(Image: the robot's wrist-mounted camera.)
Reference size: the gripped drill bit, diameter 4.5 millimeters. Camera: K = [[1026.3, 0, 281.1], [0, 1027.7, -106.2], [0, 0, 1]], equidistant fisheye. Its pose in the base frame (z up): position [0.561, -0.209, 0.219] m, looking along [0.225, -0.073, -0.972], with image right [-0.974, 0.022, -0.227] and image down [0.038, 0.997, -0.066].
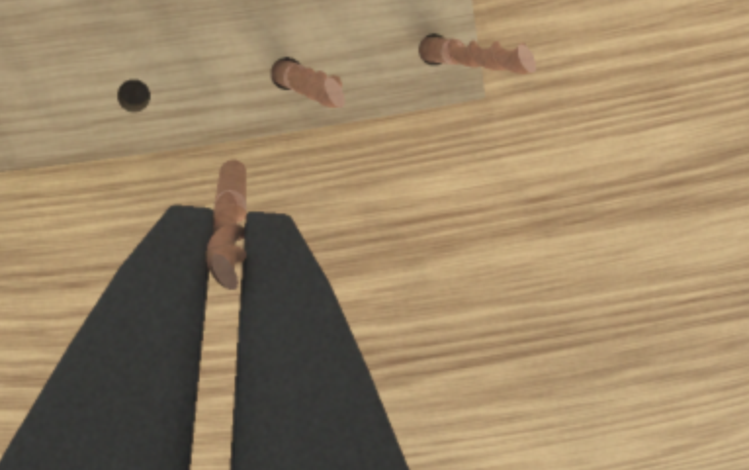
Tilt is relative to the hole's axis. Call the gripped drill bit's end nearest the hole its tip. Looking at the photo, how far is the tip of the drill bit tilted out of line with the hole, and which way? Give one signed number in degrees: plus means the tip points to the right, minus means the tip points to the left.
6°

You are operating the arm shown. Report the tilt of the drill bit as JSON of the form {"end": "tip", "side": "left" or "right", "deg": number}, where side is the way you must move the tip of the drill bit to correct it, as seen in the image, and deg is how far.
{"end": "tip", "side": "left", "deg": 6}

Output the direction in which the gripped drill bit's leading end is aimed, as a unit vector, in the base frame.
[0.26, 0.03, -0.97]
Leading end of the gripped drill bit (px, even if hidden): [233, 172]
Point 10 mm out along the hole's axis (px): [133, 100]
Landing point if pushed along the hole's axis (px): [226, 161]

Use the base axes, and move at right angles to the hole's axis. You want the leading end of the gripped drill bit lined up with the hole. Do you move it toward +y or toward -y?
-y

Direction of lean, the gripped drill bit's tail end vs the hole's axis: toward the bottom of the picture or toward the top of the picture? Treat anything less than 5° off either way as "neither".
neither

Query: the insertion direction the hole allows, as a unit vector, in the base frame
[0.35, 0.04, -0.93]

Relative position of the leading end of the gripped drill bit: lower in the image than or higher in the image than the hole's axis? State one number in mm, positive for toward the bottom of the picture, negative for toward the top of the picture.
+12

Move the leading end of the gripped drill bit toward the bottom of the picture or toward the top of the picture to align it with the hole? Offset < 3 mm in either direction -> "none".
Up

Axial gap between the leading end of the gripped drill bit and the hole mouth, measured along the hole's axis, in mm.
Hard to tell from nearly end-on: roughly 0 to 18 mm. A look from the side would settle it.
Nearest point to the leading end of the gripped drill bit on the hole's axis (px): [132, 102]
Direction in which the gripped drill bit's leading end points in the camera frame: [-0.03, 0.10, 0.99]
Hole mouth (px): [133, 95]

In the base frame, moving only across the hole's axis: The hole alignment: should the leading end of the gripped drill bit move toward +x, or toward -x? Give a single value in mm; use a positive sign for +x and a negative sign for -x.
+15
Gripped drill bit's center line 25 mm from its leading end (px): [230, 201]
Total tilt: 6°
